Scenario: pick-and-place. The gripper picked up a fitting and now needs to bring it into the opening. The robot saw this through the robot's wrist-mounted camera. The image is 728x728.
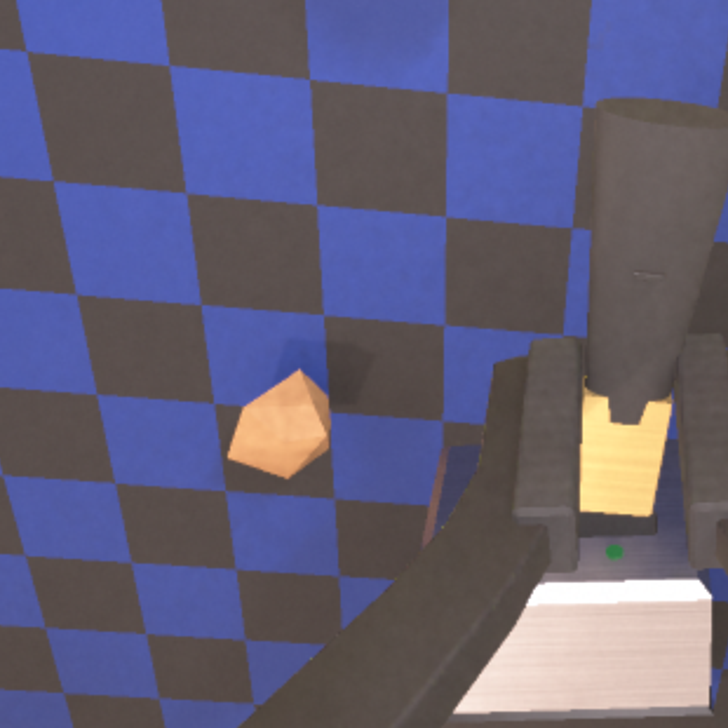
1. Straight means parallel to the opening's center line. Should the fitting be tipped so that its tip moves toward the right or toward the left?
Its tip should move toward the right.
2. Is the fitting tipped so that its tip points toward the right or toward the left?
Its tip points toward the left.
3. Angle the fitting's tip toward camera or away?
toward
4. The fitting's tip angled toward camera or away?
away
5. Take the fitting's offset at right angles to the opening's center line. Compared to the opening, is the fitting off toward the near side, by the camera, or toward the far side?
Toward the near side, 5 mm.
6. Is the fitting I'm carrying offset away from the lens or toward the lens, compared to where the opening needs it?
It's offset toward the lens.
